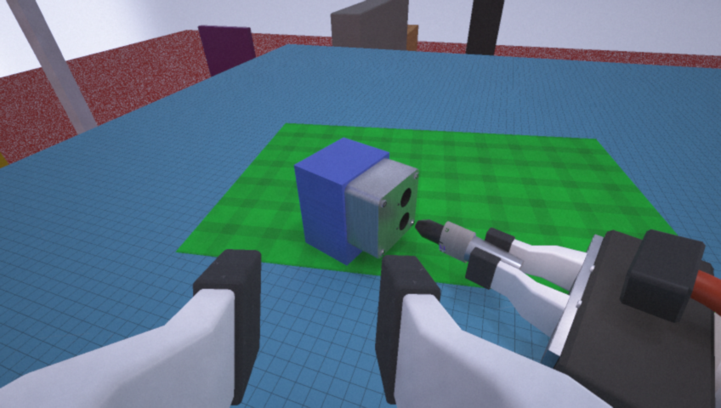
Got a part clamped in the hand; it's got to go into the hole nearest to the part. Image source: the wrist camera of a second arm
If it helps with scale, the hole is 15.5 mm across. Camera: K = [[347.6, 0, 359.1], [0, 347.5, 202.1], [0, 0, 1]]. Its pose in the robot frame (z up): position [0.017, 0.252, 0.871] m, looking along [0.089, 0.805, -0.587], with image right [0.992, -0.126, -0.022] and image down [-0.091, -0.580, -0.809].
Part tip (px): (417, 224)
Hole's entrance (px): (404, 221)
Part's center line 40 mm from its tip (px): (466, 246)
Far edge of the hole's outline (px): (407, 222)
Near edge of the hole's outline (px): (400, 219)
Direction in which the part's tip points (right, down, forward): [-0.78, -0.36, 0.52]
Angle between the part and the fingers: 0.0 deg
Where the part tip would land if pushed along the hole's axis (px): (405, 219)
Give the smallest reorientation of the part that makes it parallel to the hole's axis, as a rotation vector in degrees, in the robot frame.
[0, 0, 1]
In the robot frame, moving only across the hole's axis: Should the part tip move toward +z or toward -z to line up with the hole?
-z
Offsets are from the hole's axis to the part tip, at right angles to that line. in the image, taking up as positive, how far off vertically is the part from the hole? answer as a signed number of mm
+1.9 mm
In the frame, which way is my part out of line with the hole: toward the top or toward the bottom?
top
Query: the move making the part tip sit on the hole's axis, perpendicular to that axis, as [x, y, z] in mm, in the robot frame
[-0.7, -0.7, -1.6]
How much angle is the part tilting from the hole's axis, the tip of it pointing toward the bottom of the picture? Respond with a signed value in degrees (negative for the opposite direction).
-1.0
